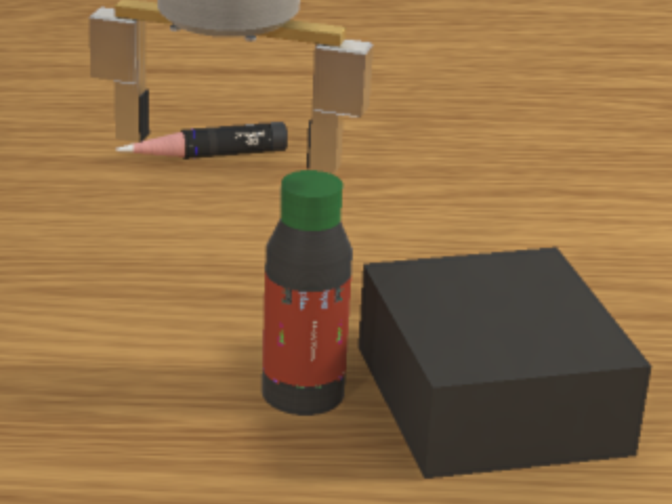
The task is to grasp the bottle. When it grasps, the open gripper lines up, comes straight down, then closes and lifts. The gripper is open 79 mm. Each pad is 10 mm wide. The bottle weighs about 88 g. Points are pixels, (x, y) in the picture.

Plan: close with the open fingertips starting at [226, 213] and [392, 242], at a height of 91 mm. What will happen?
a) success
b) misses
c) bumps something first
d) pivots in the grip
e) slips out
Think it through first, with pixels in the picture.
Way in: clear.
The fingers overlap it by 22 mm from their tips.
Width at the pads: 29 mm
Once gripped, the pads press on it about 25° from head-on.
Weight: about 88 g
Center of mass: [306, 302], 2 mm horizontally from the middle of where it's gripped
The pads can hold that.
Answer: a
